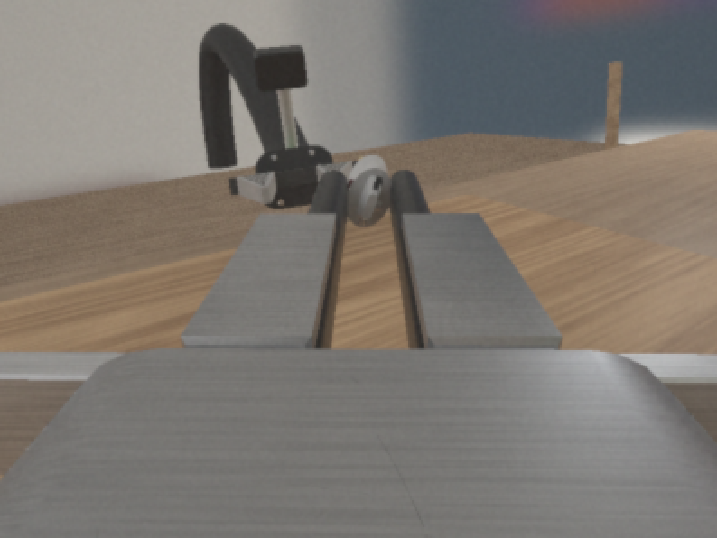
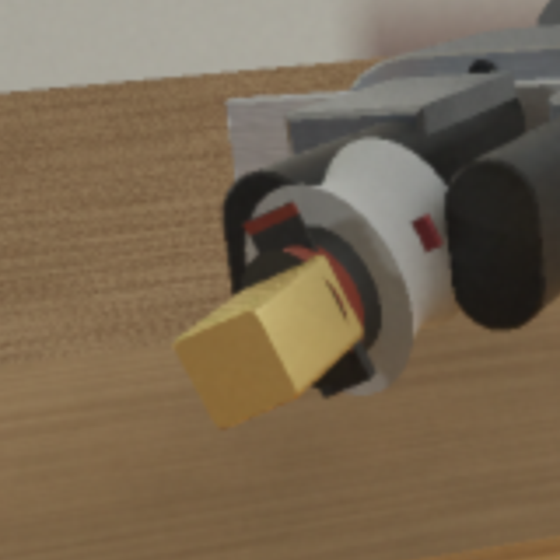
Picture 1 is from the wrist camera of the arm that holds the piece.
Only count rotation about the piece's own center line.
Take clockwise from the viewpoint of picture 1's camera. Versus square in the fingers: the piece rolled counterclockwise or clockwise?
clockwise

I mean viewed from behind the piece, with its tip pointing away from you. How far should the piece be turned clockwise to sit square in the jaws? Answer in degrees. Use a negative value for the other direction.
-20
